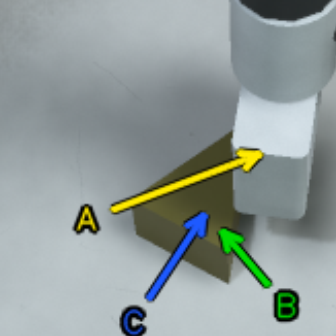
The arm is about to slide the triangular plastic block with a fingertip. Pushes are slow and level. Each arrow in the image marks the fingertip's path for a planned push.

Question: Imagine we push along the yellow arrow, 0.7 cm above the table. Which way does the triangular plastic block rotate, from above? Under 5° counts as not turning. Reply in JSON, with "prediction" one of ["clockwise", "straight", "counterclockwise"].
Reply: {"prediction": "clockwise"}
